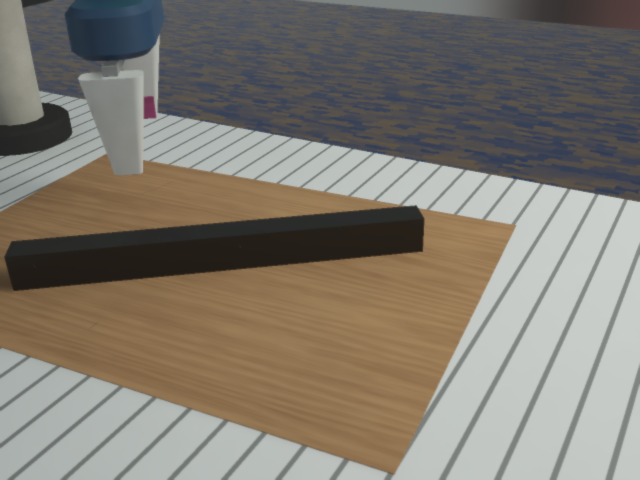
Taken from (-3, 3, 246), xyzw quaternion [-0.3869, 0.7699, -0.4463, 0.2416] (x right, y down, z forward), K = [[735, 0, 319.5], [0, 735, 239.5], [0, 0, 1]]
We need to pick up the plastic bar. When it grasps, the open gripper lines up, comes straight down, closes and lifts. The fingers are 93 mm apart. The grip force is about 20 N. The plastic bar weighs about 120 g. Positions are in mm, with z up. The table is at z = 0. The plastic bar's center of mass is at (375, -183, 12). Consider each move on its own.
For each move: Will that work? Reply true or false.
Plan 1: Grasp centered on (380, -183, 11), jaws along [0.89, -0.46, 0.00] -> true
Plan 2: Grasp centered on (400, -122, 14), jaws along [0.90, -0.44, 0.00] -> true
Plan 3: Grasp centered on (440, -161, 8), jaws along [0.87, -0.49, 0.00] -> false
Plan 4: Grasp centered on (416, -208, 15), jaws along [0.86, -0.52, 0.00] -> false
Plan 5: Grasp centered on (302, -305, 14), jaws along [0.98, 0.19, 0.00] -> false
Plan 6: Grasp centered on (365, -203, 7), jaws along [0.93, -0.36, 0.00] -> true
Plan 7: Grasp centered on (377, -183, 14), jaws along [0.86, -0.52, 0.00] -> true
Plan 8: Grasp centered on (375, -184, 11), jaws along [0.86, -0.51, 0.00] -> true
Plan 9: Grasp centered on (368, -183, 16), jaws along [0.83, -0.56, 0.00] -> true
